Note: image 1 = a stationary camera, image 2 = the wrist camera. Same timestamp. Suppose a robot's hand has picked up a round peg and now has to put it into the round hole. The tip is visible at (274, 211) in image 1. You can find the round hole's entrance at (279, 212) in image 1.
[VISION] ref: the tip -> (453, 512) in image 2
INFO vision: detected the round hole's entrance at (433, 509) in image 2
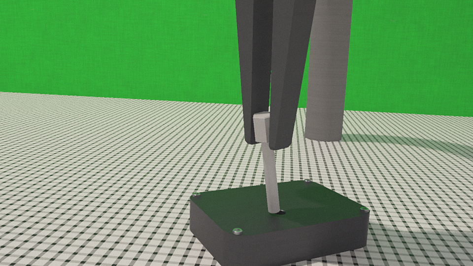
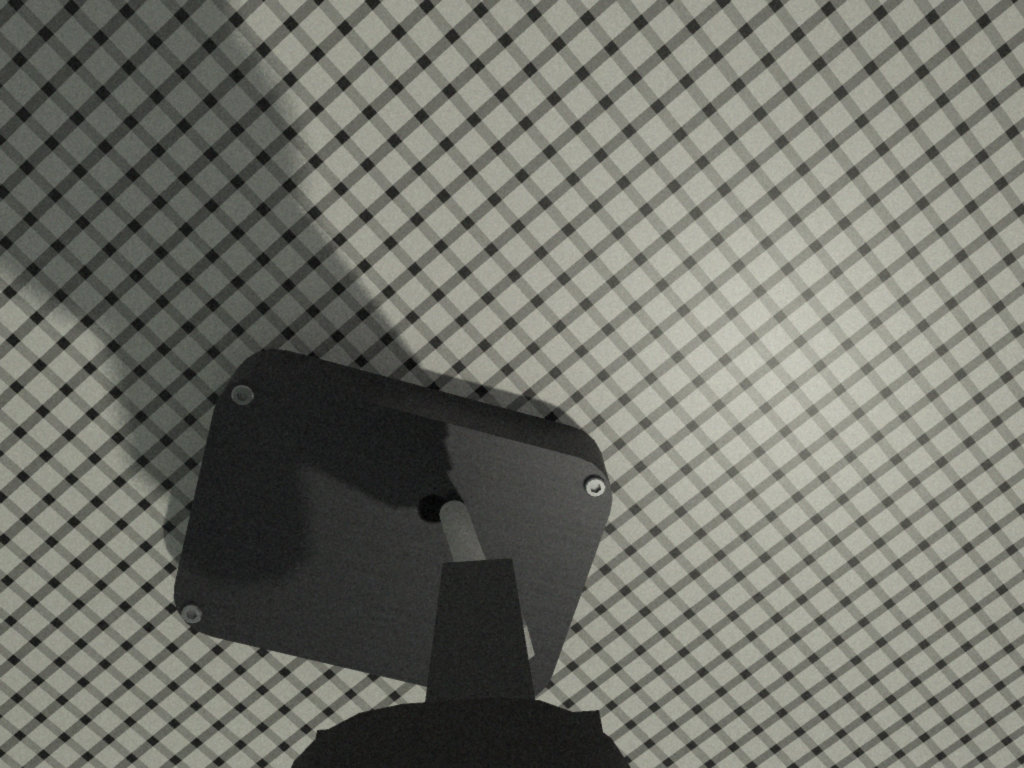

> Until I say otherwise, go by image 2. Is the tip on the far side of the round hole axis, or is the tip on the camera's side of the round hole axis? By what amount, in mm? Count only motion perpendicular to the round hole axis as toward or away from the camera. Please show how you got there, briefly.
Image 2: tip at (453, 512), round hole at (433, 509)
Image 1: tip at (274, 211), round hole at (279, 212)
Let g be the gap along the axis, d the offset away from image 2's camera, and s the offset to the right in image 2
s ≈ 4.5 mm
In image 2 it looks 0.3 mm out along the axis: 0.43 g + 0.9 d - 0.02 s = 0.3
In image 1 it looks 0.3 mm out along the axis: 0.93 g + 0.26 d - 0.26 s = 0.3
Solving: g = 1.7 mm, d = -0.4 mm
Answer: 0.4 mm to the camera's side

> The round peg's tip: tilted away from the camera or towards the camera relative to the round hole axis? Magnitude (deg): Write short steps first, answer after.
Tip at (453, 512)
20 mm back along its center line: (468, 555)
If it were straight, that would be at (451, 553)
The difference has a component of 1.9 px away from the camera
At about 4.27 px/mm, that's 1.9 / 4.27 = 0.4 mm
Its rear end leans asin(0.4 / 20) = 1° that way, so its tip points towards the camera
Answer: 1° towards

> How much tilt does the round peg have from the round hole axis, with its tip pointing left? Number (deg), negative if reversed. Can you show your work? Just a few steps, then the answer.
Tip at (453, 512)
20 mm back along its center line: (468, 555)
If it were straight, that would be at (451, 553)
The difference has a component of 16.7 px right
At about 4.77 px/mm, that's 16.7 / 4.77 = 3.5 mm
Its rear end leans asin(3.5 / 20) = 10° that way, so its tip points left
Answer: 10

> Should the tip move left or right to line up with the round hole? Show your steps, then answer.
Tip at (453, 512), round hole at (433, 509)
Gap along the axis ≈ 1.7 mm
Pushed straight in, it lands at (453, 509)
Its miss has a component of 19.7 px right
Scale that way ≈ 4.4 px/mm
Offset = 19.7 / 4.4 = 4.5 mm
Answer: left
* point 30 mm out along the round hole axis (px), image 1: (282, 160)
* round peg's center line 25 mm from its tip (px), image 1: (269, 168)
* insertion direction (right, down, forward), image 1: [-0.04, 0.98, 0.20]
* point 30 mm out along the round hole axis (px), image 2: (428, 573)
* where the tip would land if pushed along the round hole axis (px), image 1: (273, 214)

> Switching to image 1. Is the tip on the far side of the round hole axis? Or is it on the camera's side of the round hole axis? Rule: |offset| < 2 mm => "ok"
camera's side

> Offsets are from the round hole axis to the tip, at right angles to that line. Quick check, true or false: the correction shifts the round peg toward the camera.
False
